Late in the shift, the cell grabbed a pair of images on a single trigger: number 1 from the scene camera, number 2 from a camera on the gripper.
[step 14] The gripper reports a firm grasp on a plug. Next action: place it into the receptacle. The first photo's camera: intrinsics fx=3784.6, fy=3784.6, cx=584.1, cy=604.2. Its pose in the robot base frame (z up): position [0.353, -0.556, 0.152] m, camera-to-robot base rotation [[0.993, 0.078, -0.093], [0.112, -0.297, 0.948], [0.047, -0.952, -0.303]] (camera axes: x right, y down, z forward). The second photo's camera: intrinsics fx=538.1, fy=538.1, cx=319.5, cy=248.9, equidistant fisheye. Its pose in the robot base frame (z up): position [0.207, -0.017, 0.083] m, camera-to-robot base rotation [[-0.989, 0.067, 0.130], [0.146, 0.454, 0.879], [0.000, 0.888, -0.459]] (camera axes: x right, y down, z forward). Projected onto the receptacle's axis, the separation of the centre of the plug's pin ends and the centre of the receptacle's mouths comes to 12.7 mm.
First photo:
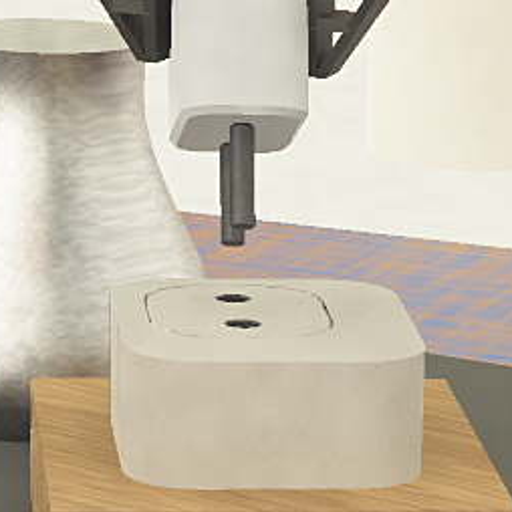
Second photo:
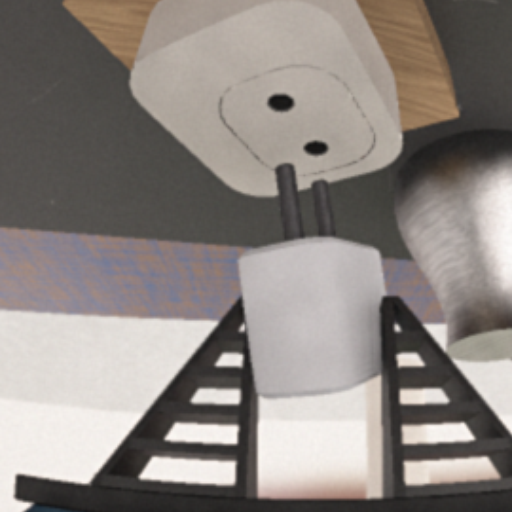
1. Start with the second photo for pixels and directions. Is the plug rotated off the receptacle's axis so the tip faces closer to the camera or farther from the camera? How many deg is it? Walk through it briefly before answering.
If it were straight, the plug would be seen about 55° from end-on
It's seen about 74° from end-on
Its tail end leans 74 - 55 = 19° farther from the camera, so its tip points closer to the camera
So: 19 degrees closer
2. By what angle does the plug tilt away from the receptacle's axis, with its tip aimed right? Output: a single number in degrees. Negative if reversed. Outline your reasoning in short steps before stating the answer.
Tip at (303, 174)
30 mm back along its center line: (321, 302)
If it were straight, that would be at (300, 293)
The difference has a component of 21.8 px right
At about 4.65 px/mm, that's 21.8 / 4.65 = 4.7 mm
Its tail end leans asin(4.7 / 30) = 9° that way, so its tip points left
So: -9
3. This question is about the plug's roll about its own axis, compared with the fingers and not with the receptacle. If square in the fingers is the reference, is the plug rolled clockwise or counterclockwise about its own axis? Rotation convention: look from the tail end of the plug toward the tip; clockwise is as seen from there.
counterclockwise
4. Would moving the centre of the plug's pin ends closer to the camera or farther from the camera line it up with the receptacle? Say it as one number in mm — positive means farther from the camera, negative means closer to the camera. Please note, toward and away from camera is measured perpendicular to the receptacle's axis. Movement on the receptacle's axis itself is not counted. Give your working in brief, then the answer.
The second photo: tip at (303, 174), receptacle at (299, 126)
The first photo: tip at (237, 237), receptacle at (237, 310)
Let g be the gap along the axis, d the offset away from the second photo's camera, and s the offset to the right in the second photo
s ≈ 1.1 mm
In the second photo it looks 11.0 mm out along the axis: 0.76 g + 0.65 d = 11.0
In the first photo it looks 12.8 mm out along the axis: 0.97 g + 0.21 d + 0.09 s = 12.8
Solving: g = 12.6 mm, d = 2.2 mm
So: -2.2
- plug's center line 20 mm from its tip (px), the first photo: (237, 123)
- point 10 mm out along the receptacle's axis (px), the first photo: (239, 255)
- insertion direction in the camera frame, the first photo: [-0.05, 0.95, 0.30]
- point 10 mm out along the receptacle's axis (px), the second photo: (298, 159)
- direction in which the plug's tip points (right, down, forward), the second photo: [-0.14, -0.98, 0.13]
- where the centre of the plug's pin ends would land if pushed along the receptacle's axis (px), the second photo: (303, 132)
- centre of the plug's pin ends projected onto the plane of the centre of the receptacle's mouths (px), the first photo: (236, 307)
